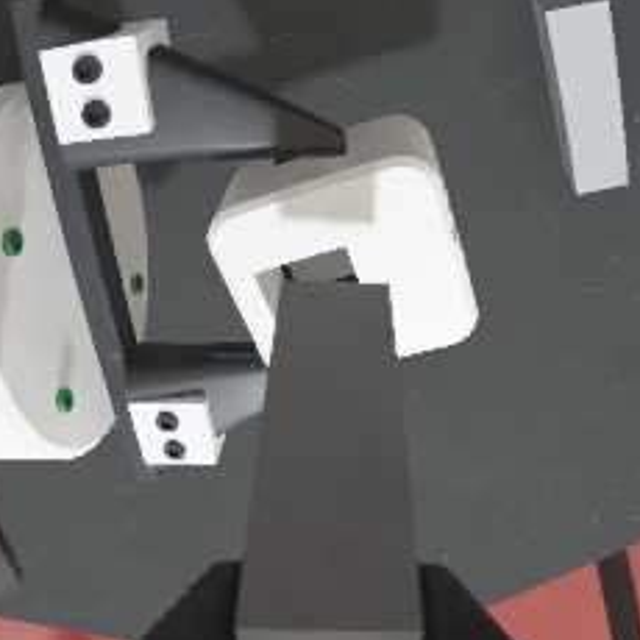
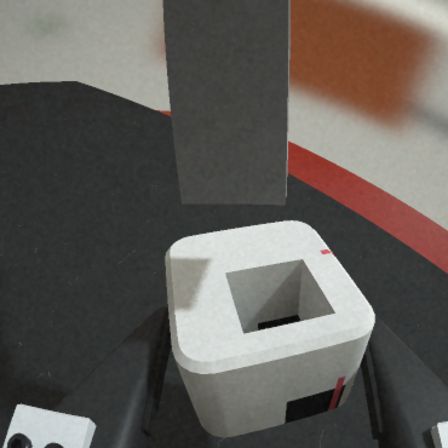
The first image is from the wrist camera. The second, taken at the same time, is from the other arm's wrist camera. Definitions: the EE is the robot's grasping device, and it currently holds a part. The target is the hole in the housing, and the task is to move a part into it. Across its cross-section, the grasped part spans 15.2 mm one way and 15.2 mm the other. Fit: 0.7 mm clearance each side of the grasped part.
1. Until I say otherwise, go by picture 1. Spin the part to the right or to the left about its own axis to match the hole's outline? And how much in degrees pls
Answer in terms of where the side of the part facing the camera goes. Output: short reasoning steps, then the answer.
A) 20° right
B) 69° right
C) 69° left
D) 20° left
Across its tip, its midline runs from (282, 326) to (386, 328)
Matched to the hole, that would run from (285, 341) to (384, 313)
So it's rolled about 20° to the right
Answer: D
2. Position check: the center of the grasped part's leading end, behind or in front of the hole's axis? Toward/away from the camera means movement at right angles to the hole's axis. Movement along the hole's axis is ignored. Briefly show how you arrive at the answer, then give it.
Picture 1: tip at (334, 327), hole at (315, 300)
Picture 2: tip at (240, 184), hole at (276, 291)
Let g be the gap along the axis, d the offset away from picture 1's camera, and s the offset to the right in picture 1
s ≈ 3.4 mm
In picture 1 it looks 3.5 mm out along the axis: 0.49 g + 0.87 d - 0.02 s = 3.5
In picture 2 it looks 17.3 mm out along the axis: 0.74 g - 0.09 d + 0.67 s = 17.3
Solving: g = 19.5 mm, d = -6.9 mm
Answer: In front
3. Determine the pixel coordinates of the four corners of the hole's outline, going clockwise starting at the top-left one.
(252, 273), (345, 245), (376, 327), (288, 351)
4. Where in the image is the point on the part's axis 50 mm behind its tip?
(329, 601)
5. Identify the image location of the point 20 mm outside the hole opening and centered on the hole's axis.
(306, 364)
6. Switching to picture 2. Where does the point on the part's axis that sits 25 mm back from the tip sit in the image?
(234, 29)
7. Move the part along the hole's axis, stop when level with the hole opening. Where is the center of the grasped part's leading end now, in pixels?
(245, 276)
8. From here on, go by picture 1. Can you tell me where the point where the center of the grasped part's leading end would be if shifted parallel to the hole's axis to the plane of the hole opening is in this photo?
(339, 268)
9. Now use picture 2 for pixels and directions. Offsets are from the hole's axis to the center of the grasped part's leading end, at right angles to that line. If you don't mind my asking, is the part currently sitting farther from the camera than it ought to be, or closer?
farther
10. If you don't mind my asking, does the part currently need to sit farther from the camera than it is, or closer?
closer
